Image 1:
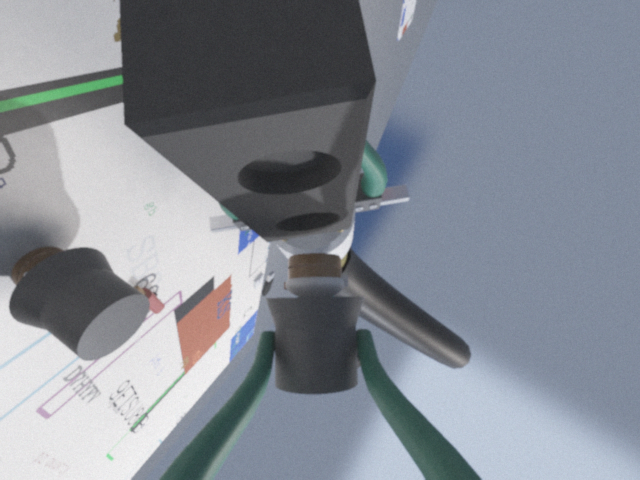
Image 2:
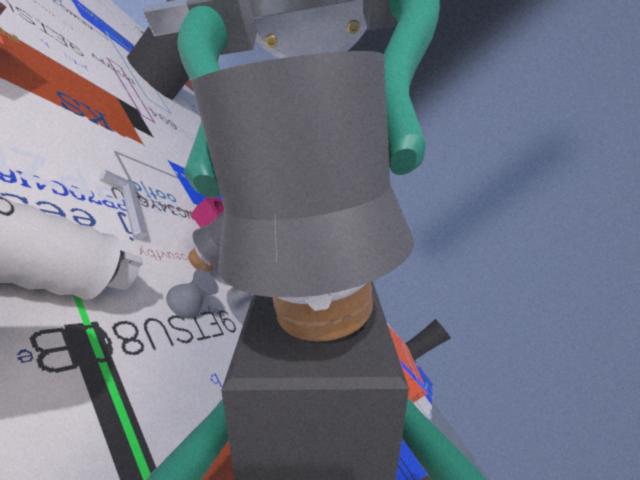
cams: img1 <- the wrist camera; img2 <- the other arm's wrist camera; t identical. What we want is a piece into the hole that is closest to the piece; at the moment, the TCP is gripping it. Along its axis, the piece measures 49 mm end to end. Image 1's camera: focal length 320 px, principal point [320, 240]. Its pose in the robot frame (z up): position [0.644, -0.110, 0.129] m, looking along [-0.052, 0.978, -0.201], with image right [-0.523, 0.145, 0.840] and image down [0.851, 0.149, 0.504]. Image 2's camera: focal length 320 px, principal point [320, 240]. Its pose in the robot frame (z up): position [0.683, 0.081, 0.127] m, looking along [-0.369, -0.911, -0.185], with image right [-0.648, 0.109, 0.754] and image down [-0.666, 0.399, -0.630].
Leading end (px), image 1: [314, 256]
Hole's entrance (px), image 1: [308, 222]
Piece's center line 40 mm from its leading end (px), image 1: [316, 358]
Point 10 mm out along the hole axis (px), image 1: [312, 248]
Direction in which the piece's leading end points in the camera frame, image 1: [-0.02, -0.98, 0.19]
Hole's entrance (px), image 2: [324, 314]
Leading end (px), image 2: [324, 310]
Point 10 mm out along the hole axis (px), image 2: [324, 283]
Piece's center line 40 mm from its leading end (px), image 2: [297, 126]
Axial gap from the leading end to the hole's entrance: 11.2 mm
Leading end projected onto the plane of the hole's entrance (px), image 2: [324, 349]
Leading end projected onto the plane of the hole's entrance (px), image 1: [310, 230]
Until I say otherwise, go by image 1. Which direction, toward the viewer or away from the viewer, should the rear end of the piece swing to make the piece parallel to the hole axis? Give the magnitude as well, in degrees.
Toward, 1°
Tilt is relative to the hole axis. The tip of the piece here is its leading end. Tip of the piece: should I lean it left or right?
Left.
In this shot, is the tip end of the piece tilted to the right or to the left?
It's tilted to the right.
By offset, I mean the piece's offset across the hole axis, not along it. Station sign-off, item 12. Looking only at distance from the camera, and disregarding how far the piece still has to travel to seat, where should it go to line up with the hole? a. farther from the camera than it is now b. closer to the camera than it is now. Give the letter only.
b
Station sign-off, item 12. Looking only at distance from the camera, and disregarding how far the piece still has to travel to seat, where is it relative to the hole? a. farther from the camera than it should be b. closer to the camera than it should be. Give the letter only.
a
